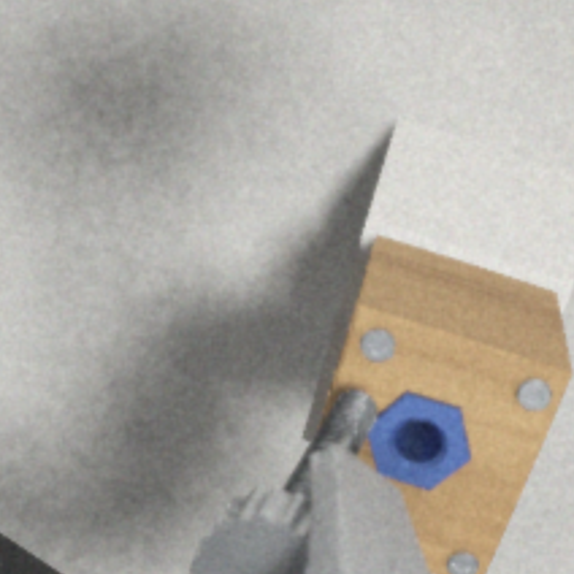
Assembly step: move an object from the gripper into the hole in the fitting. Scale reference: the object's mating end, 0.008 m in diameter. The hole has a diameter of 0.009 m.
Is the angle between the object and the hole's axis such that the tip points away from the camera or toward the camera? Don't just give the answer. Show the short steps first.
Tip at (356, 408)
50 mm back along its center line: (276, 553)
If it were straight, that would be at (319, 570)
The difference has a component of 8.1 px toward the camera
At about 5.86 px/mm, that's 8.1 / 5.86 = 1.4 mm
Its tail end leans asin(1.4 / 50) = 2° that way, so its tip points away from the camera
Answer: away

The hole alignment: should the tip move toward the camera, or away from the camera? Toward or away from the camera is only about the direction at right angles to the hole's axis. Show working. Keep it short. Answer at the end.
Tip at (356, 408), hole at (418, 444)
Gap along the axis ≈ 2.1 mm
Pushed straight in, it lands at (358, 403)
Its miss has a component of 30.8 px toward the camera
Scale that way ≈ 4.88 px/mm
Offset = 30.8 / 4.88 = 6.3 mm
Answer: away

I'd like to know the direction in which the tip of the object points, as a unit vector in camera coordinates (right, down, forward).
[0.28, -0.48, 0.83]

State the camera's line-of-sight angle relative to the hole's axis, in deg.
29

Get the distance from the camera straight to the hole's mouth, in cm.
19.5 cm

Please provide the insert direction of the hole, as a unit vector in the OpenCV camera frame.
[0.16, -0.53, 0.83]

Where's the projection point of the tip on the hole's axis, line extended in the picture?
(417, 450)
